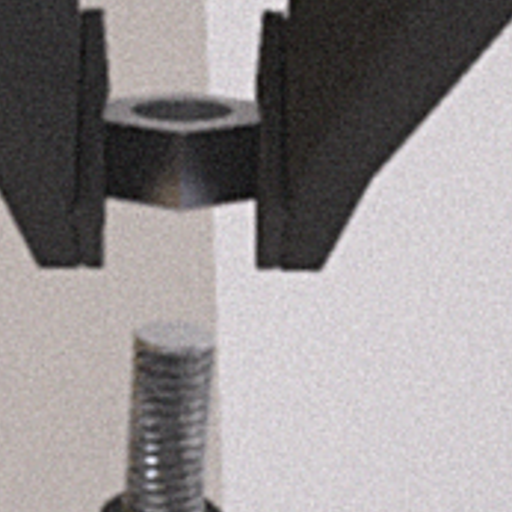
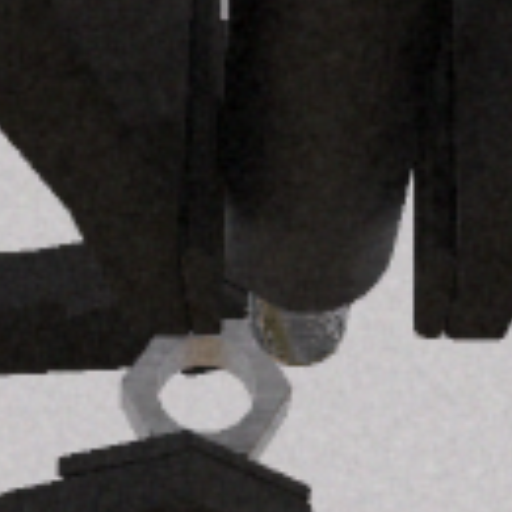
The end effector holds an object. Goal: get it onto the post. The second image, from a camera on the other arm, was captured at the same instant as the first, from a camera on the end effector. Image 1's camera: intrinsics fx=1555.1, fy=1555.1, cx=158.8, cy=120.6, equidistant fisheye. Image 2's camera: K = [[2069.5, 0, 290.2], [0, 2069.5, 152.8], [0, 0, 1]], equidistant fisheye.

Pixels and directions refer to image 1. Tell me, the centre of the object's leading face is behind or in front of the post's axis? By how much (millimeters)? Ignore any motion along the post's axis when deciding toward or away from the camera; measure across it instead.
In front, 7.0 mm
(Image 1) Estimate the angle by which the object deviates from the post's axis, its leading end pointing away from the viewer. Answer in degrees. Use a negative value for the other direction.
2
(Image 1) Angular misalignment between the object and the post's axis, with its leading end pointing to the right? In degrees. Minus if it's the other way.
3
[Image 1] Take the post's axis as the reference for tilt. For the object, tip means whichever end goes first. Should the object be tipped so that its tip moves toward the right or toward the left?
Its tip should move toward the left.
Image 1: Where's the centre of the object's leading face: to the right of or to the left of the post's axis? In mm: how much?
Left, 0.3 mm
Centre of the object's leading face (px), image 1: (180, 188)
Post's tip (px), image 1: (174, 333)
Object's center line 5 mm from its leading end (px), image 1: (181, 130)
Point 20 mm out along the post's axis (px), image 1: (188, 121)
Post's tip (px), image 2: (297, 321)
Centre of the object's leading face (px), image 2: (206, 384)
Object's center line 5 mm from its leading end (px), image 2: (205, 404)
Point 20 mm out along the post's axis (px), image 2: (287, 397)
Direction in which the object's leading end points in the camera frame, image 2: [0.07, -0.45, -0.89]
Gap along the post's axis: 15.7 mm
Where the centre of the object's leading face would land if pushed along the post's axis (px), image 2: (207, 323)
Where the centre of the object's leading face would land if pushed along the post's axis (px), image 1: (169, 360)
